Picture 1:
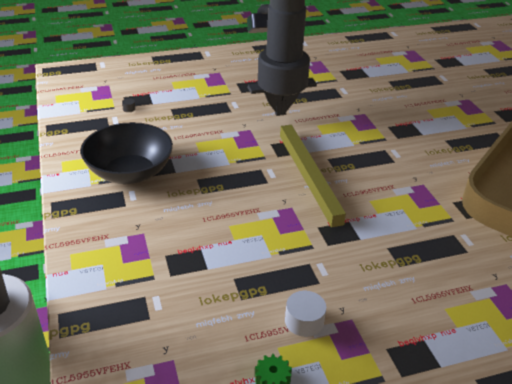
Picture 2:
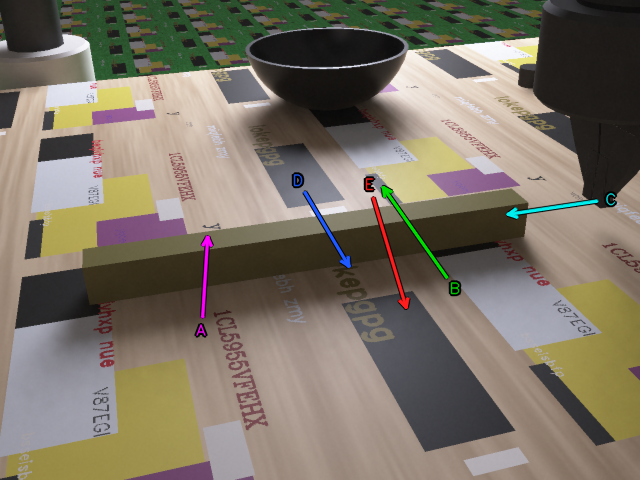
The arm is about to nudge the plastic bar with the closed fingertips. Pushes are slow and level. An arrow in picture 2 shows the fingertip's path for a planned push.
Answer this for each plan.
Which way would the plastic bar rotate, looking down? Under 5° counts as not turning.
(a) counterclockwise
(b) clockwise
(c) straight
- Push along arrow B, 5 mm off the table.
a
